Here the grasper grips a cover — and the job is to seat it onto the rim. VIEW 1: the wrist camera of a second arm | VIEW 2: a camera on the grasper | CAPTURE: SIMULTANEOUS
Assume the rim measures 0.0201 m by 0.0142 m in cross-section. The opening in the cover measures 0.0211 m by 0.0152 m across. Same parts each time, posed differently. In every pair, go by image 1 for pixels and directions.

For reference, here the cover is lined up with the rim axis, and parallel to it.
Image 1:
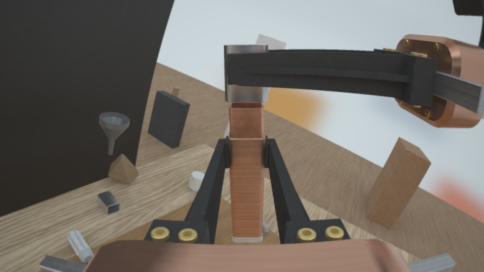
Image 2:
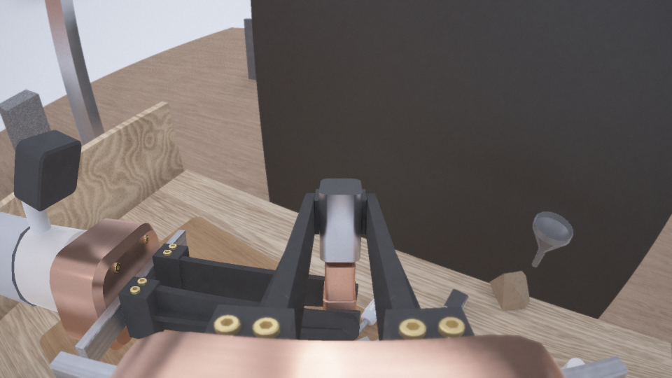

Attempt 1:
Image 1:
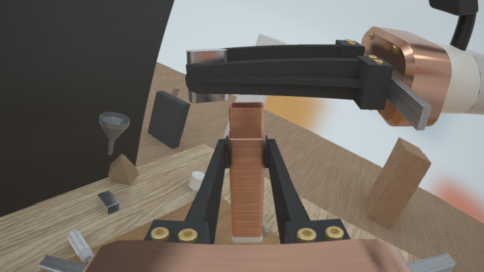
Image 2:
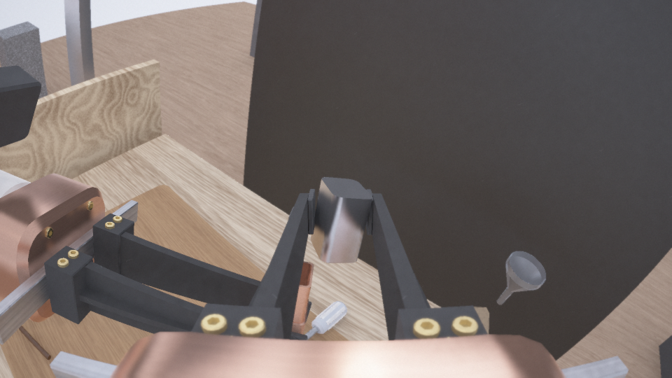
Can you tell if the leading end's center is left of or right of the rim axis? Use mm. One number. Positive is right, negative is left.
-24
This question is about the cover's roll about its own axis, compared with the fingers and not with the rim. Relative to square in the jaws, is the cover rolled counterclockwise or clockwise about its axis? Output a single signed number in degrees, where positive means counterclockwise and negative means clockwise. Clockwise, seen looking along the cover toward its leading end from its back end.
18
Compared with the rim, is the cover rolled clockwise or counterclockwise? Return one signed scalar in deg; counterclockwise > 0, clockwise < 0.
18
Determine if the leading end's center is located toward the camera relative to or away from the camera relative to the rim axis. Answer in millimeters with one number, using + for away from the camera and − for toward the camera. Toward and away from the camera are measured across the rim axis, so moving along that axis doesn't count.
17

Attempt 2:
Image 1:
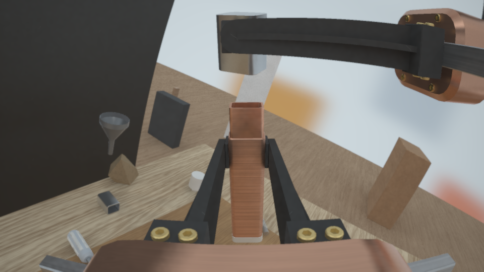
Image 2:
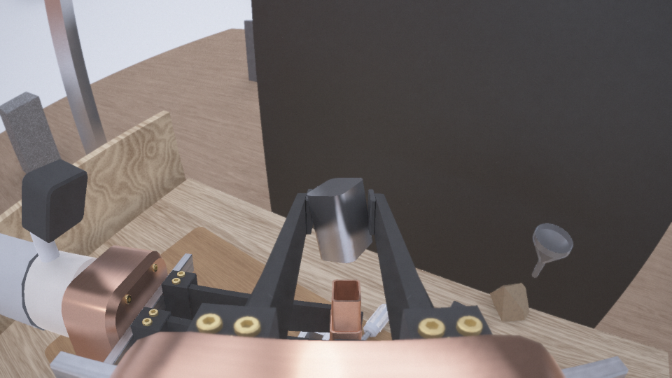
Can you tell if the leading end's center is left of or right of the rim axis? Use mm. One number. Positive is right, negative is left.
-2
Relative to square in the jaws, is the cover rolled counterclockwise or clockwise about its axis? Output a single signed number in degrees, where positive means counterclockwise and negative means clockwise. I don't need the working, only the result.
-29
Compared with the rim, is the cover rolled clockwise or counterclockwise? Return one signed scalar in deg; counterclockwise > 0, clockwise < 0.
-29
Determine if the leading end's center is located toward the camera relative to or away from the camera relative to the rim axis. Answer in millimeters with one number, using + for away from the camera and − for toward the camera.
0

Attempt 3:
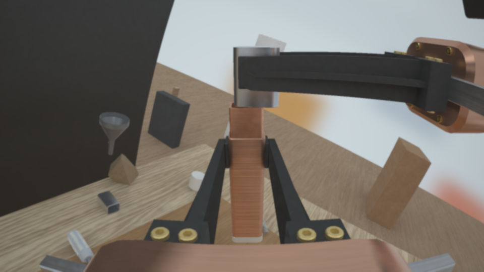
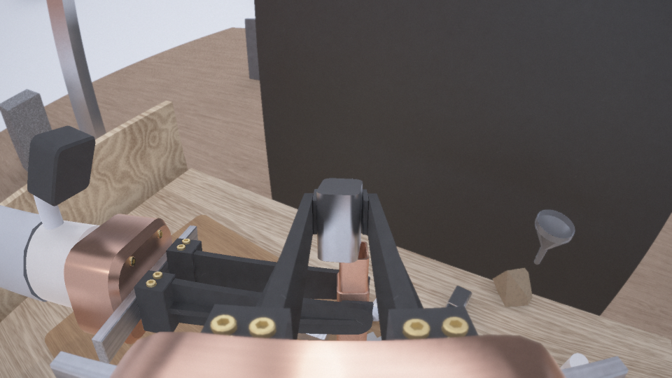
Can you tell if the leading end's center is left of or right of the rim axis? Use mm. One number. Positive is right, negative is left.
6
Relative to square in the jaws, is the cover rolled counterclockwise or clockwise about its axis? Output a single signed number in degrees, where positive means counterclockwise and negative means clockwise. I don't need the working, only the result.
-7
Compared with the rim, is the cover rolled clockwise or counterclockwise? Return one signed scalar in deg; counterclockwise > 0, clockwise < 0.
-7
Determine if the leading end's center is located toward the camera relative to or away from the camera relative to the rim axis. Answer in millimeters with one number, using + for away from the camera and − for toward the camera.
-7
